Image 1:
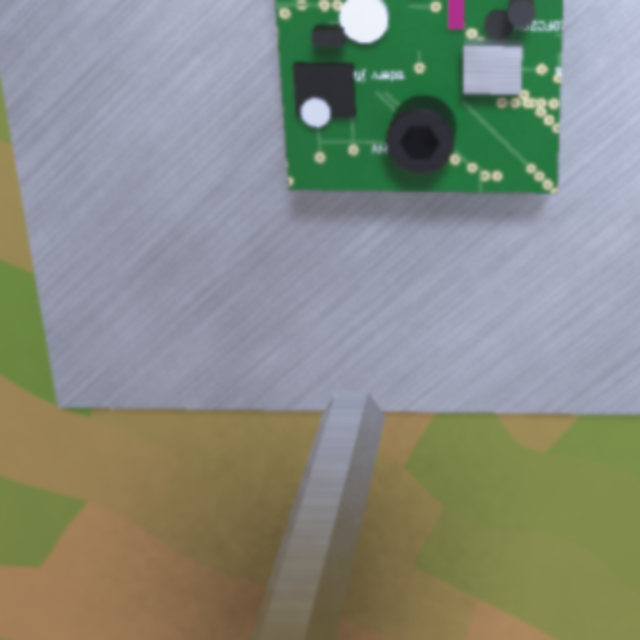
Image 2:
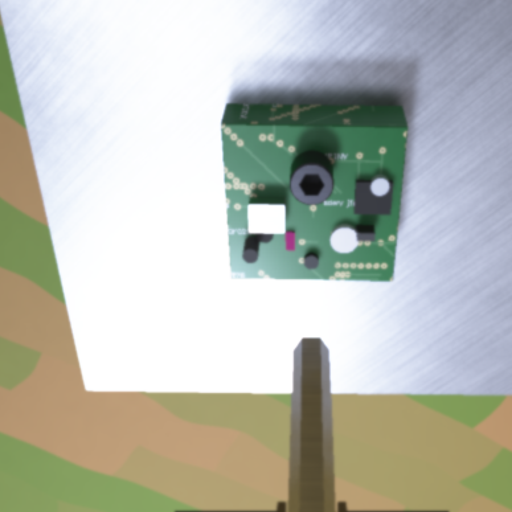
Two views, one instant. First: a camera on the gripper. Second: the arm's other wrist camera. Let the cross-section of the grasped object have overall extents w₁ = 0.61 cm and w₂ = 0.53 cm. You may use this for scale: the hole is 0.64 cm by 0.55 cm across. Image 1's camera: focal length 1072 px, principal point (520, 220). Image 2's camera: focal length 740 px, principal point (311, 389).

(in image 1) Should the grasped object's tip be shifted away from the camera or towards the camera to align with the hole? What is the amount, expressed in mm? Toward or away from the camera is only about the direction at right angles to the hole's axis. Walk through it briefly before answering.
Image 1: leading end at (354, 413), hole at (419, 142)
Image 2: leading end at (311, 348), hole at (311, 185)
Let g be the gap along the axis, d the offset away from image 1's camera, and s the offset to the right in image 1
s ≈ 0.9 mm
In image 1 it looks 26.7 mm out along the axis: 0.32 g + 0.95 d - 0.01 s = 26.7
In image 2 it looks 25.9 mm out along the axis: 0.4 g - 0.88 d - 0.26 s = 25.9
Solving: g = 73.1 mm, d = 3.5 mm
So: towards, 3.5 mm
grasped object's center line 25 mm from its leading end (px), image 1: (304, 596)
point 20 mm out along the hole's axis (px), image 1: (407, 187)
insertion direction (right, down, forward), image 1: [0.00, -0.38, 0.93]
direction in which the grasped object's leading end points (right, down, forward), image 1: [0.00, -0.38, 0.93]
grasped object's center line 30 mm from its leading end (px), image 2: (311, 481)
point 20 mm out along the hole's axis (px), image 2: (311, 222)
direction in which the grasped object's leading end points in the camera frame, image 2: [0.00, -0.63, 0.78]
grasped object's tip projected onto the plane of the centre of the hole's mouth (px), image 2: (311, 171)
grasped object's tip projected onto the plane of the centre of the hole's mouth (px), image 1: (420, 163)
